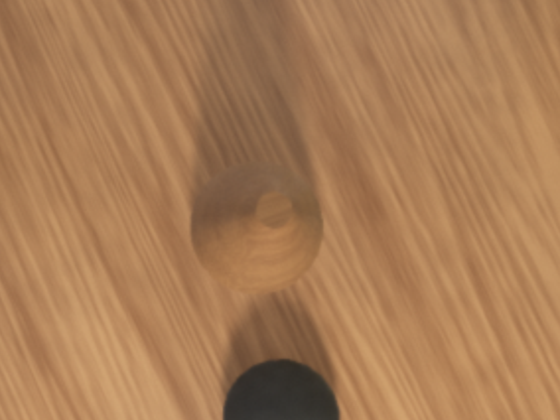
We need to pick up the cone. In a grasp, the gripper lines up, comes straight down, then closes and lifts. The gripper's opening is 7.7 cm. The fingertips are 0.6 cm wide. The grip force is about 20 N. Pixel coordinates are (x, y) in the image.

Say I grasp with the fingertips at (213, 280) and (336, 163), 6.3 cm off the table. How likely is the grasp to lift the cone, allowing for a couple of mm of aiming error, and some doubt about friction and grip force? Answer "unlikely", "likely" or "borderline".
borderline
